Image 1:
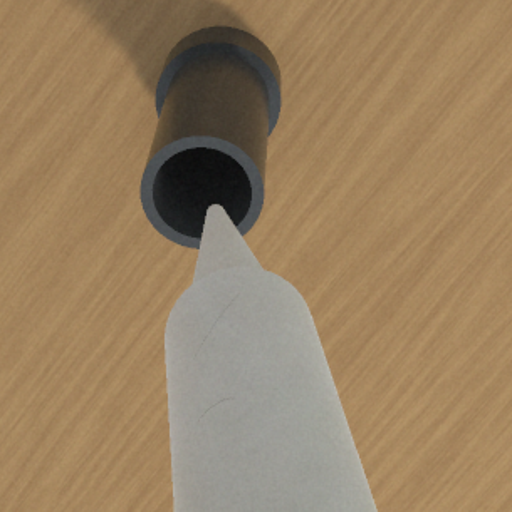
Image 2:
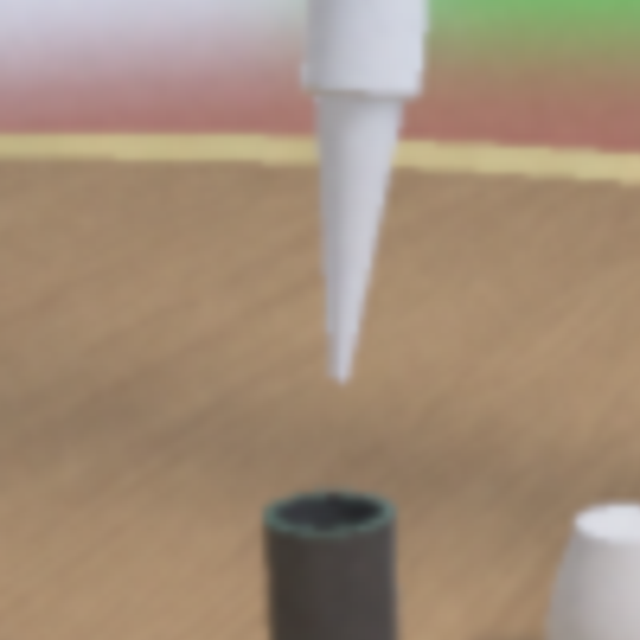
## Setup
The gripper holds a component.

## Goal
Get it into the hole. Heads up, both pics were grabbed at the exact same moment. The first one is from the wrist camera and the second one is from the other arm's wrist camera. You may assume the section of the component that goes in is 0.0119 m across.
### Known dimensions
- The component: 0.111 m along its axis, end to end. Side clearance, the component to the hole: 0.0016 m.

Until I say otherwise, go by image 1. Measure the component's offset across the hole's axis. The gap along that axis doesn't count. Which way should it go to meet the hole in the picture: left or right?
Left

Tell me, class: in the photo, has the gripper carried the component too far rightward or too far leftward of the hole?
It has carried it too far rightward.

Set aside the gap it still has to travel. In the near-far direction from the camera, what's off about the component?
It's too near the camera.

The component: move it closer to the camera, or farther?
Farther

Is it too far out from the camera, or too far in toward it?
Too far in toward the camera, 6 mm.

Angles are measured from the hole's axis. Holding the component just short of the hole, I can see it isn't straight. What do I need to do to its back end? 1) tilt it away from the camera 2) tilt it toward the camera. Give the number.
1

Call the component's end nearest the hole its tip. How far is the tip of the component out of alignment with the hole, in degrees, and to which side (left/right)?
6 degrees, left
